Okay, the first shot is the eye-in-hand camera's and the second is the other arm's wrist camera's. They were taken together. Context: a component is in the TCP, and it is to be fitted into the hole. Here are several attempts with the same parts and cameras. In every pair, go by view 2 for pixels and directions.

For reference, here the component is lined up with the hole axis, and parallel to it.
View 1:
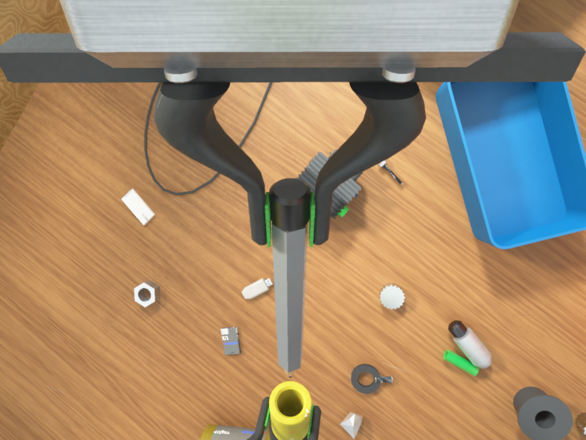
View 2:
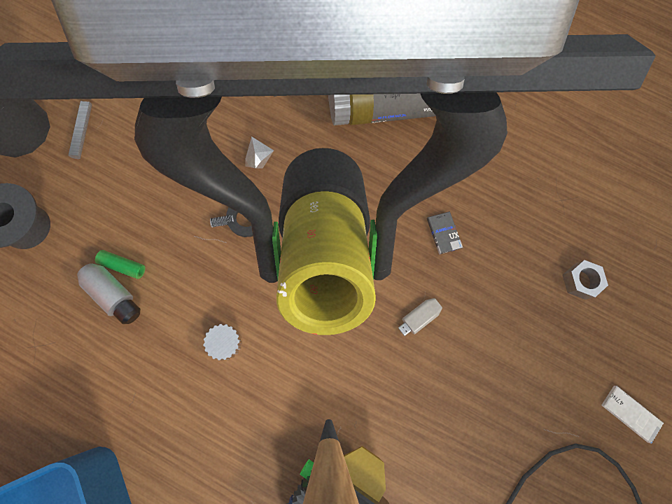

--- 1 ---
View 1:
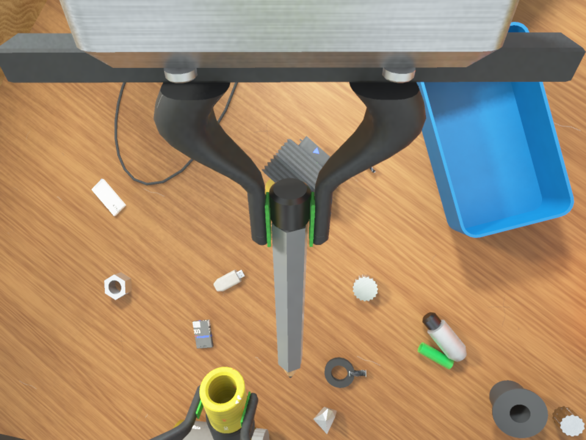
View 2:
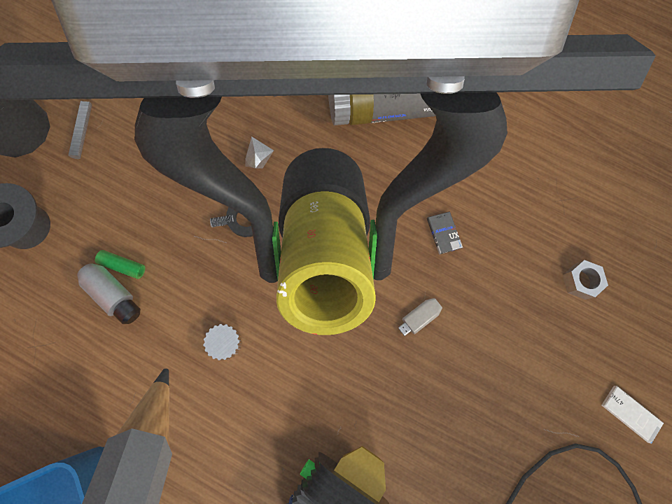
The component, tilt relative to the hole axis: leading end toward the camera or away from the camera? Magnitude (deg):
0 deg
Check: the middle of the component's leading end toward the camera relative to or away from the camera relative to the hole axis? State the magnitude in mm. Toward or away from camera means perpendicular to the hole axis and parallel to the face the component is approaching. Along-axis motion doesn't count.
Away, 11.8 mm
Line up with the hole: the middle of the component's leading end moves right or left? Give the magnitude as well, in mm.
Right, 28.2 mm
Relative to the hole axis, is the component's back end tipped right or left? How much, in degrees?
0 deg

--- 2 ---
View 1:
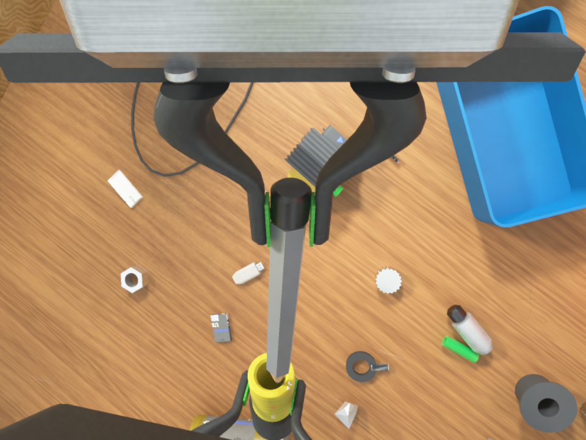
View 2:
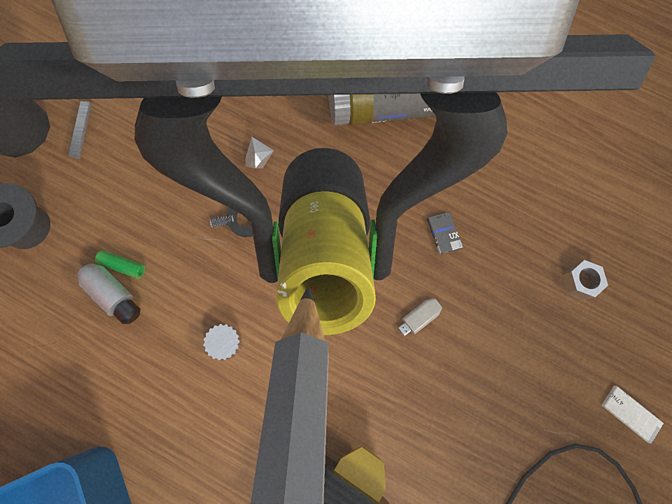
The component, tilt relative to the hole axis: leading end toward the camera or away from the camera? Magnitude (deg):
Toward, 2 deg
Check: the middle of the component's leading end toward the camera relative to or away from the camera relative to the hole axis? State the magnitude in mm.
Toward, 3.4 mm
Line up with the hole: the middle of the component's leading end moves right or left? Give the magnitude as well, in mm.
Right, 3.6 mm
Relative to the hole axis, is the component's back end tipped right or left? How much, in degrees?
Left, 3 deg

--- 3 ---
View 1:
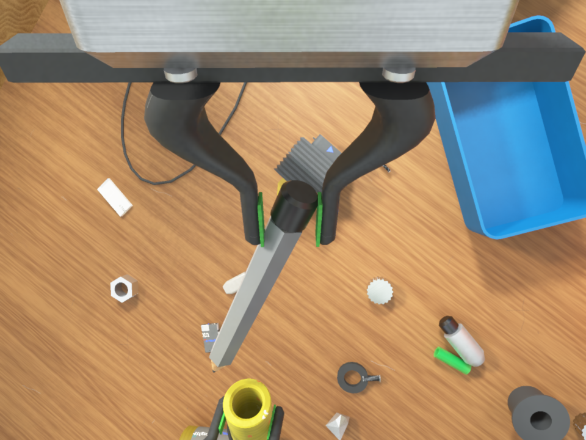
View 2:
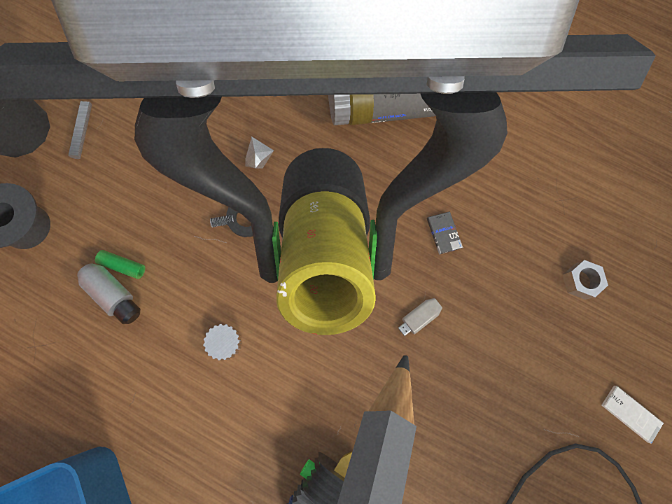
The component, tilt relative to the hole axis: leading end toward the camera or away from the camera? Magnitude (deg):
Toward, 1 deg
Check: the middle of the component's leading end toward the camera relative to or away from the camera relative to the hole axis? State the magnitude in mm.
Away, 7.8 mm
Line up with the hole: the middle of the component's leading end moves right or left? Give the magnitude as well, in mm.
Left, 14.4 mm
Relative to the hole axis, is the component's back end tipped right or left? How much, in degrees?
Left, 20 deg

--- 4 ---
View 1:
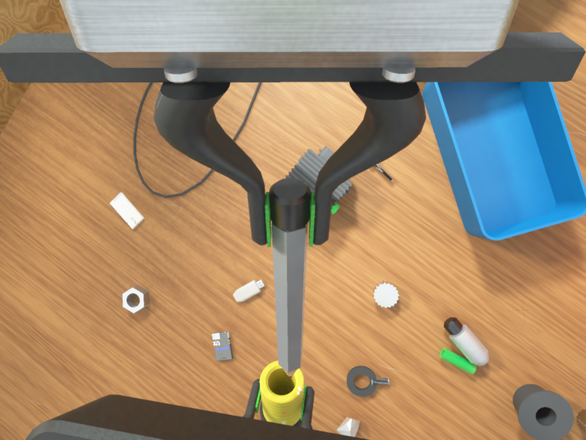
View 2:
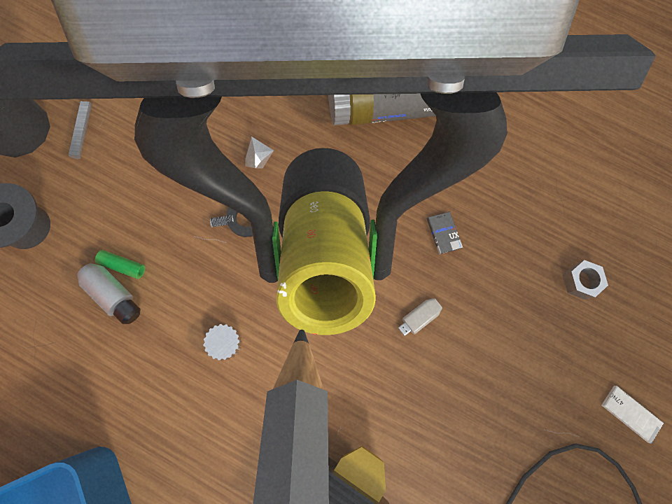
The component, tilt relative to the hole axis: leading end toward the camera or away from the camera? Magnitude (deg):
Away, 3 deg
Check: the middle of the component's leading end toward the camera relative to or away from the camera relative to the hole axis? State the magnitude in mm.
Toward, 3.3 mm
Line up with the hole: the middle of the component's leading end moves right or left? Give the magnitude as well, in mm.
Right, 4.5 mm
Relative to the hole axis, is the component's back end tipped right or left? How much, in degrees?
Left, 1 deg
